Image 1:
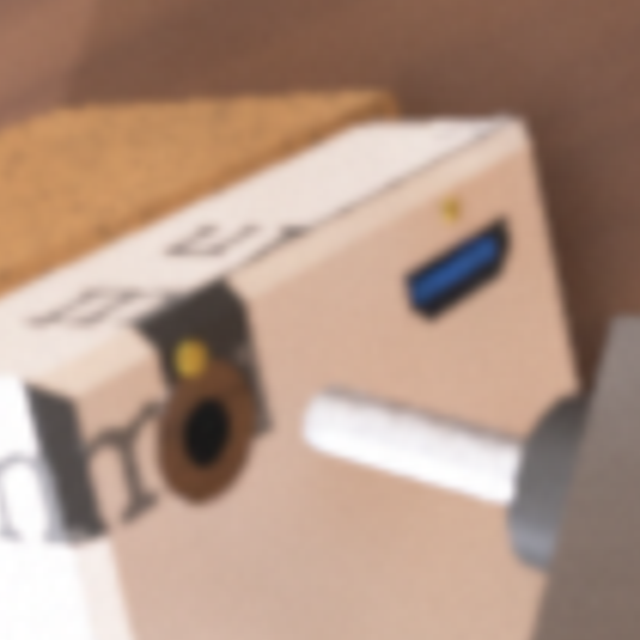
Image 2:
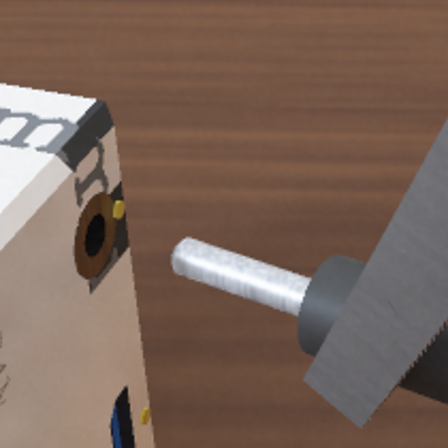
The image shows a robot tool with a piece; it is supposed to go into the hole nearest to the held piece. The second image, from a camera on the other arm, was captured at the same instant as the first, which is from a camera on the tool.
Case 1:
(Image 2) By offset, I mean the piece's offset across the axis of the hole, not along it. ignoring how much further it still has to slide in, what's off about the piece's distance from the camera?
it's too far

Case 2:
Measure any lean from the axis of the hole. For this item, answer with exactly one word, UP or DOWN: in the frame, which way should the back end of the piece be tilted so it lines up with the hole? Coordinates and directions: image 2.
UP

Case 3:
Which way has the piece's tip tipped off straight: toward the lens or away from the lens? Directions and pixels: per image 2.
Away from the lens, by 9°.
